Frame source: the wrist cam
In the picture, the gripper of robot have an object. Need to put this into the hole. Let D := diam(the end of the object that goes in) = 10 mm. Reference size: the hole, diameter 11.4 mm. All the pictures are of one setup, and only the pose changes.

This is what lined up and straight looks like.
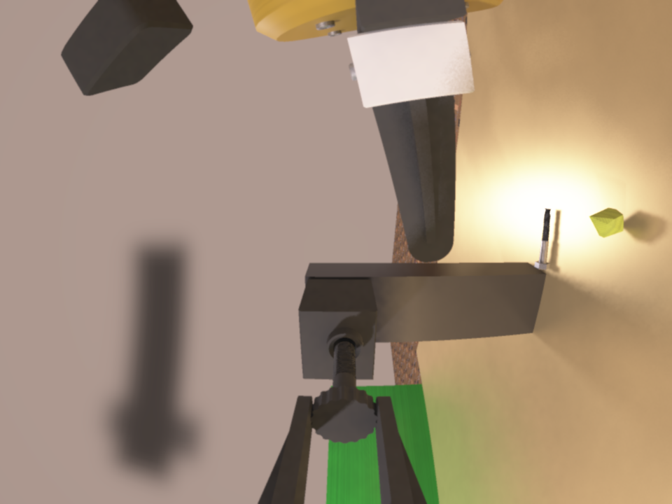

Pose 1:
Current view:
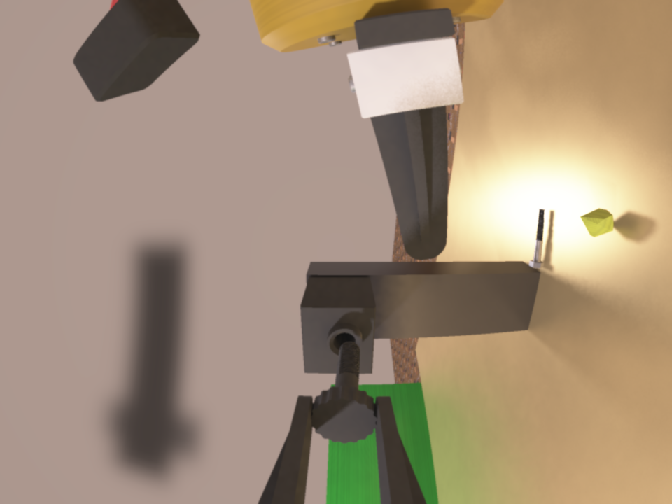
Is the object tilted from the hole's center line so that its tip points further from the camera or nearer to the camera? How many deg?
0 degrees
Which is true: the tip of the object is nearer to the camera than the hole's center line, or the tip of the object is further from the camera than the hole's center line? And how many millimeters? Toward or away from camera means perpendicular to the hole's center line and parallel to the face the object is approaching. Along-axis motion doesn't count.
Nearer, 1.4 mm
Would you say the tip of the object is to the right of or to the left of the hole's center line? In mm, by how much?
Right, 2.6 mm
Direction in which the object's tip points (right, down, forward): [0.08, -0.28, 0.96]

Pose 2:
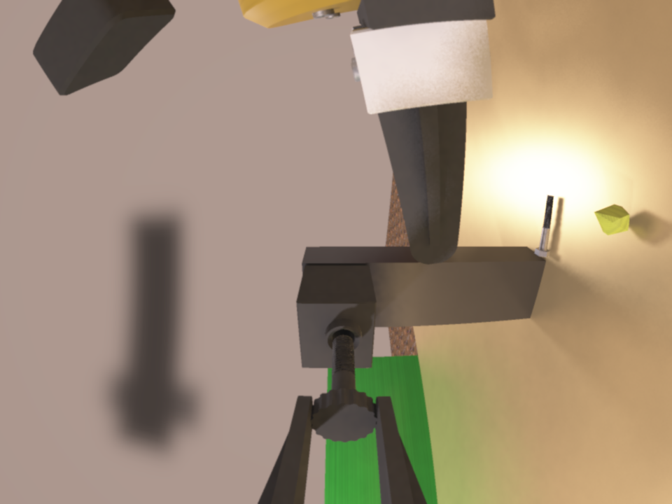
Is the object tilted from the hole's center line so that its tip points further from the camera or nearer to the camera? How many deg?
0 degrees
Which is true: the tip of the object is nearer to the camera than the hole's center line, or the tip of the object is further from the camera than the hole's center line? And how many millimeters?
Nearer, 0.4 mm
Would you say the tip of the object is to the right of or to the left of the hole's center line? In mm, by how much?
Left, 0.2 mm
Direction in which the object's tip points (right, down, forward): [0.01, -0.37, 0.93]

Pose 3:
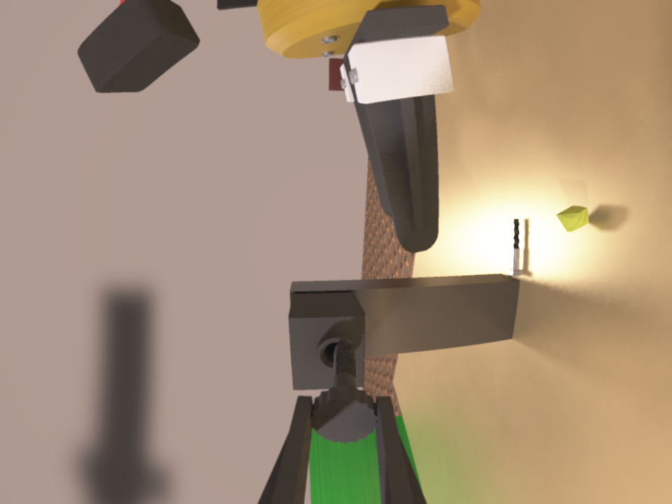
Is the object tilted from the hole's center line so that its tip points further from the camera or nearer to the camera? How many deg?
Nearer, 7 degrees
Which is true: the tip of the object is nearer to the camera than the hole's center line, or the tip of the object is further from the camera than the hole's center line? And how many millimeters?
Nearer, 2.1 mm
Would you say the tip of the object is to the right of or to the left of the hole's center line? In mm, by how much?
Right, 4.8 mm
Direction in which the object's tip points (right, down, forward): [0.03, -0.28, 0.96]

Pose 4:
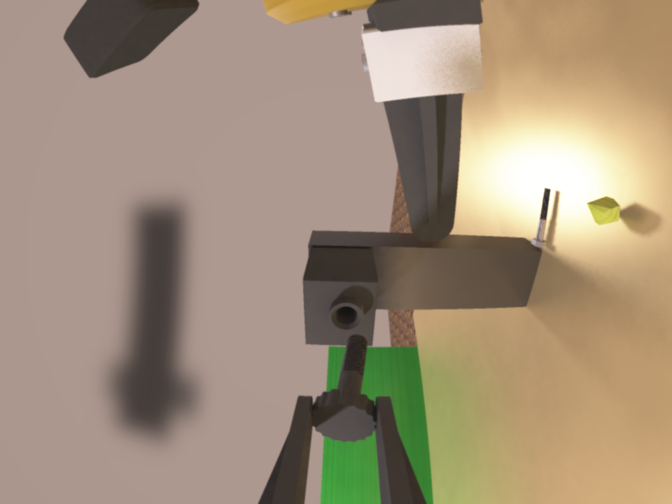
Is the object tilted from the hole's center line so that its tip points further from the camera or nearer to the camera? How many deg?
Further, 1 degree
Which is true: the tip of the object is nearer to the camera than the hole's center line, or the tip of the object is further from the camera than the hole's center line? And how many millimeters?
Further, 3.5 mm
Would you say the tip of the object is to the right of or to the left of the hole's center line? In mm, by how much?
Right, 5.2 mm
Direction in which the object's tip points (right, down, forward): [0.16, -0.39, 0.91]
